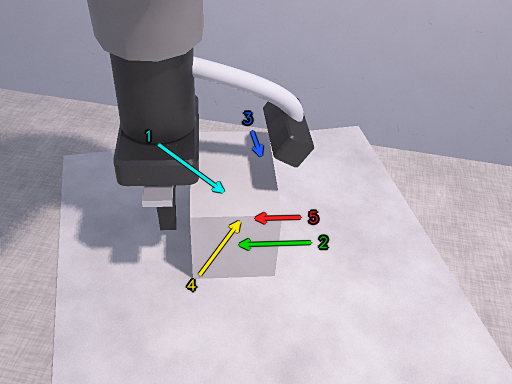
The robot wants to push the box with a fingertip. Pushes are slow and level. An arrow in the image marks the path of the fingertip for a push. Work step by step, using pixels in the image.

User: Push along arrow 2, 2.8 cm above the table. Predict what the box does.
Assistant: Center of mass: (232, 202)
Path: (309, 242) to (240, 244)
Looking along the push, its line passes 4.1 cm left of the center of mass.
Pushing on the left turns it clockwise.
Answer: It slides, and turns clockwise by about 25° (seen from above).
